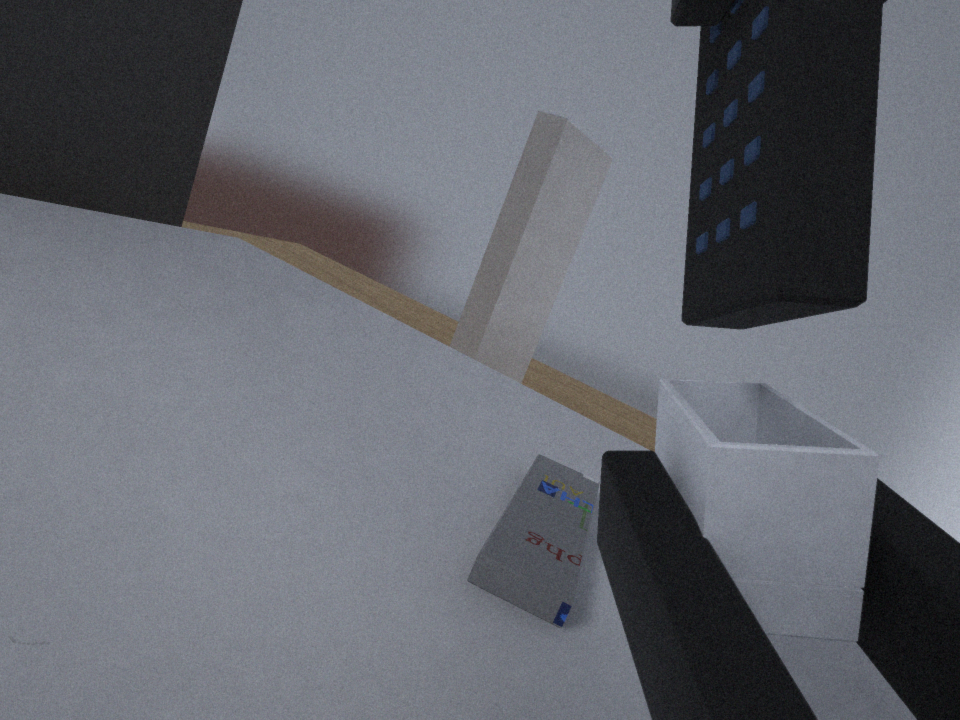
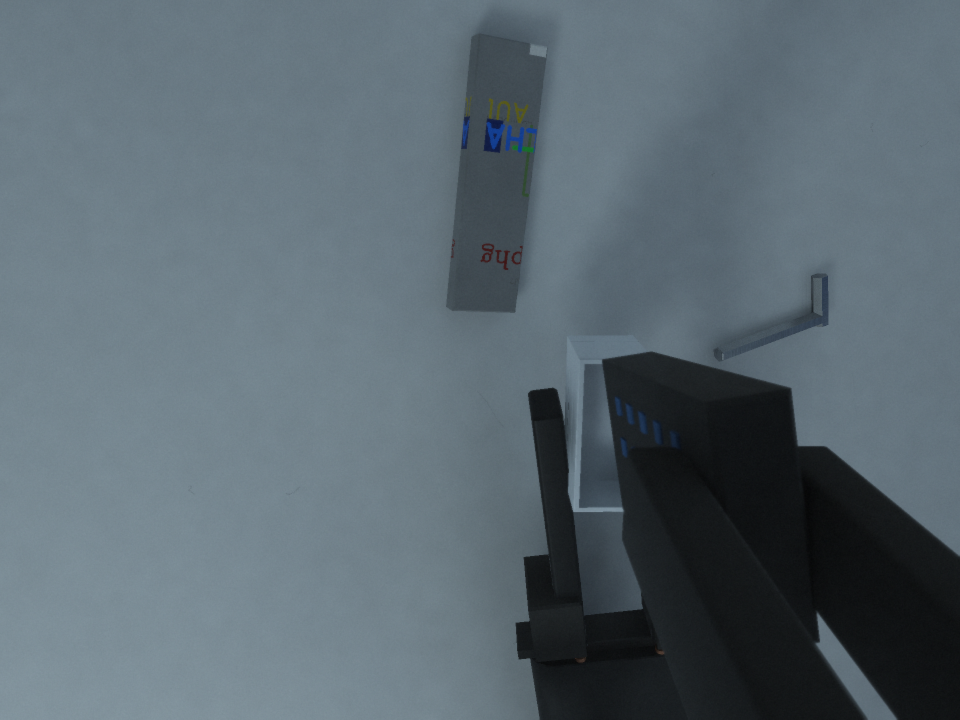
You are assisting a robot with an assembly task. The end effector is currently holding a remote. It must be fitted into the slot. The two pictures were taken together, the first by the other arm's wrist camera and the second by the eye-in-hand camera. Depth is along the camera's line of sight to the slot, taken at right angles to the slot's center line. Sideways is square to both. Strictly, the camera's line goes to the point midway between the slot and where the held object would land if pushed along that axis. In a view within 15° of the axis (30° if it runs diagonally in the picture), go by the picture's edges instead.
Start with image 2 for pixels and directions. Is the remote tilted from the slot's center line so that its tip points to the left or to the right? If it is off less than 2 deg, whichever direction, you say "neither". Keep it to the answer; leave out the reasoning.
Left
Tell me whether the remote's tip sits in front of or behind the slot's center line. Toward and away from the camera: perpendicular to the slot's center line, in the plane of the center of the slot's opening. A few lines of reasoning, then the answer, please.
Image 2: tip at x=636, y=430, slot at x=612, y=438
Image 1: tip at x=757, y=317, slot at x=744, y=407
Let g be the gap along the axis, d the offset away from image 2's camera, and s the offset to the right in image 2
s ≈ 7.8 mm
In image 2 it looks 0.8 mm out along the axis: 0.44 g + 0.9 d - 0.04 s = 0.8
In image 1 it looks 18.0 mm out along the axis: 0.98 g - 0.15 d + 0.14 s = 18.0
Solving: g = 16.2 mm, d = -6.7 mm
Answer: In front
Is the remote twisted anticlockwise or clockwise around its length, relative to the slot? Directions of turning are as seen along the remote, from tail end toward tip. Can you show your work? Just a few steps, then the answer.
Across its tip, its midline runs from x=614, y=433 to x=657, y=426
Matched to the slot, that would run from x=614, y=430 to x=657, y=430
So it's rolled about 8° anticlockwise
Answer: Anticlockwise
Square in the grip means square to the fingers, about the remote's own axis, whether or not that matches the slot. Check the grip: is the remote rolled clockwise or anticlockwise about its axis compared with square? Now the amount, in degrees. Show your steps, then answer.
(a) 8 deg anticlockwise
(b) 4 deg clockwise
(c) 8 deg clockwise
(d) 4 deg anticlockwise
Across its tip, its midline runs from x=614, y=433 to x=657, y=426
Square in the fingers, that would run from x=614, y=430 to x=657, y=430
So it's rolled about 8° anticlockwise
Answer: a
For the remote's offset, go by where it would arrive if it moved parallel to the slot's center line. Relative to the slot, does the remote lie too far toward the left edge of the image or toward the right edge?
It lies too far toward the right edge.
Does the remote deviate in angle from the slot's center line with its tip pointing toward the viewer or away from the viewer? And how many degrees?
Away, 9 deg
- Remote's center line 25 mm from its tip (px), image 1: x=764, y=194
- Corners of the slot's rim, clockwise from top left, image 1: x=668, y=380, x=760, y=384, x=861, y=449, x=719, y=441
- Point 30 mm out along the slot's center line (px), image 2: x=632, y=479
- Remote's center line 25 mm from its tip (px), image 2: x=661, y=449
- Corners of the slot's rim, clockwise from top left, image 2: x=584, y=364, x=647, y=363, x=637, y=507, x=578, y=507
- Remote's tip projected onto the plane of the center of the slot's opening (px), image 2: x=624, y=411
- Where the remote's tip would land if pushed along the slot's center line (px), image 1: x=750, y=397
